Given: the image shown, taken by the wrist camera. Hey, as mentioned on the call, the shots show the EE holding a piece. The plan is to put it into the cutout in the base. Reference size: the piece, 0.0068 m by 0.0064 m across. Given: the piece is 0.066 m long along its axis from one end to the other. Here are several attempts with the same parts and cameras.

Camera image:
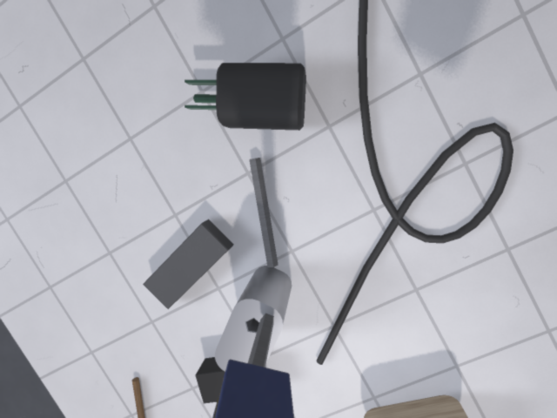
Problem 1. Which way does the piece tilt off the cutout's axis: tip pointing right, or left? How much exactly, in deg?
Left, 2 degrees
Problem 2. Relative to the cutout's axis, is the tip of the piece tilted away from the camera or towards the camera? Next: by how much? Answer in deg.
Away, 5 degrees
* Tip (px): (267, 320)
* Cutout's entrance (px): (253, 325)
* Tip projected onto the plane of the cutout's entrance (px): (268, 317)

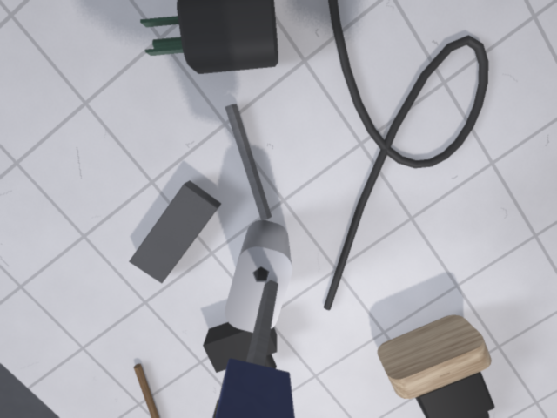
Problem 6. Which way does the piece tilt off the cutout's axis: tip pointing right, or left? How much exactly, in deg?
Right, 5 degrees
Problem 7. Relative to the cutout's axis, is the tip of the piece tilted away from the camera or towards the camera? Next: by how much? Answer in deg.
Towards, 11 degrees
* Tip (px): (271, 286)
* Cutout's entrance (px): (261, 274)
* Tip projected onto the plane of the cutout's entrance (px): (271, 284)

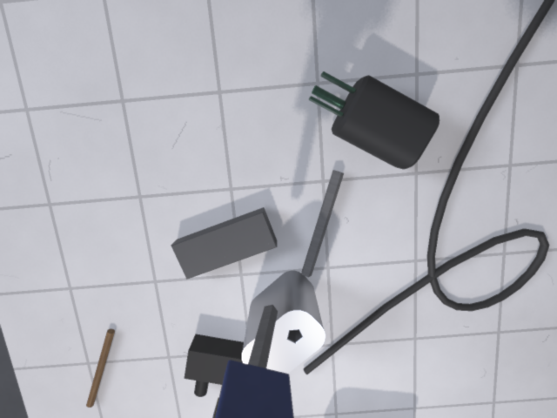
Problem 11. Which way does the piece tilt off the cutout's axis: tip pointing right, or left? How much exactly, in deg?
Right, 5 degrees
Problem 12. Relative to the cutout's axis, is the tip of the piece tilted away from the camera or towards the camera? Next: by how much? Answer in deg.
Away, 2 degrees
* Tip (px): (270, 310)
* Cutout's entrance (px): (294, 336)
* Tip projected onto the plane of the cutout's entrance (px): (270, 307)

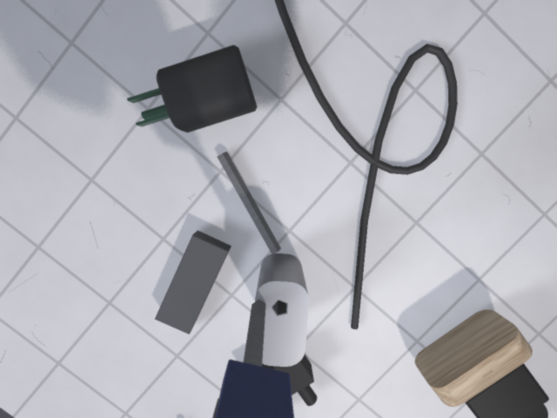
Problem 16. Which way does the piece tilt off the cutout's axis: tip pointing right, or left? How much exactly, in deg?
Left, 1 degree
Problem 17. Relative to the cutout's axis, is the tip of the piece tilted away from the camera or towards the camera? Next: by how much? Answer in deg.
Towards, 5 degrees
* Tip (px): (259, 306)
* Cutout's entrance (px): (280, 308)
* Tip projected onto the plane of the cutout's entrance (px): (259, 305)
